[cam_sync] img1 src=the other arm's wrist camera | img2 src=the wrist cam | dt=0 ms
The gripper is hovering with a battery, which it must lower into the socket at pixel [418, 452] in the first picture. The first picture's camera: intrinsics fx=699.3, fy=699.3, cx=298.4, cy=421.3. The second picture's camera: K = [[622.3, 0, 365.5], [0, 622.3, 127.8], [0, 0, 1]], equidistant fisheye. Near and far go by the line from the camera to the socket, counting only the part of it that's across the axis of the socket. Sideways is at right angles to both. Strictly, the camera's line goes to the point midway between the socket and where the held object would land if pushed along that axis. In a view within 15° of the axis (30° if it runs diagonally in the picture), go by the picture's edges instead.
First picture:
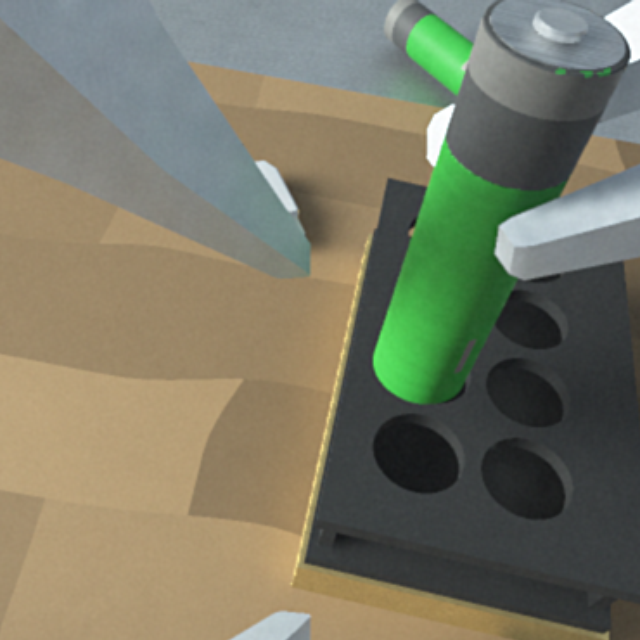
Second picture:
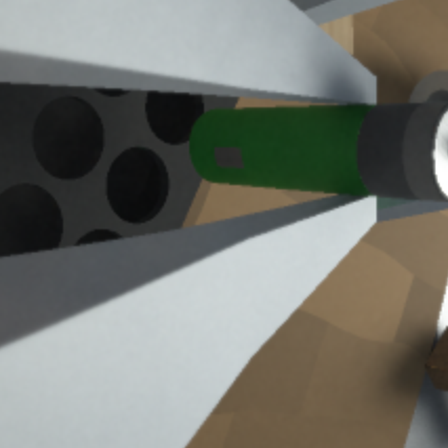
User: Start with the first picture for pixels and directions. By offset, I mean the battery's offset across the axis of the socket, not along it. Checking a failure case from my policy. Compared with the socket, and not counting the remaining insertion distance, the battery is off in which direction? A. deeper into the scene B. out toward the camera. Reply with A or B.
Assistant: A

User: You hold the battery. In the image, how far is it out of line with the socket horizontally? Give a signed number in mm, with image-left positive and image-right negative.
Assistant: +7.0 mm

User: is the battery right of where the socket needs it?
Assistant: no
